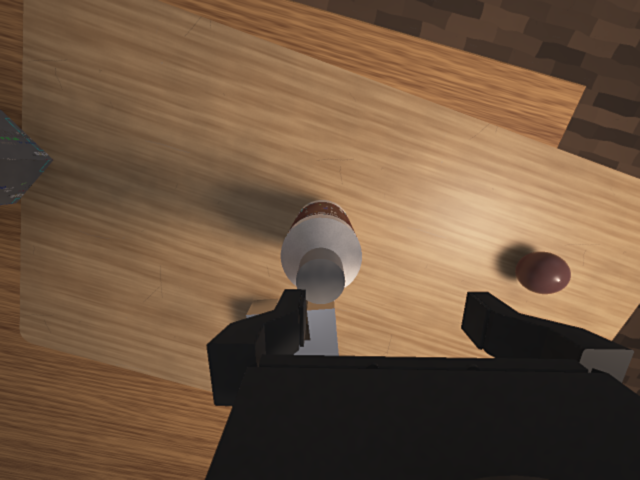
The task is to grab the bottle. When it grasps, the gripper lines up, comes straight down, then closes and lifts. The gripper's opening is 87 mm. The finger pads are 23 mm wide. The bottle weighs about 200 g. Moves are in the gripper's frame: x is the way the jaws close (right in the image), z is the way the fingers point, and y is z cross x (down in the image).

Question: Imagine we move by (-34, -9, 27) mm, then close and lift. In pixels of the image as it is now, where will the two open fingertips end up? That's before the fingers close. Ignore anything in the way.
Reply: (256, 272) and (390, 273)

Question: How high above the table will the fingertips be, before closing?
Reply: 114 mm

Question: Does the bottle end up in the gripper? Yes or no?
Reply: Yes
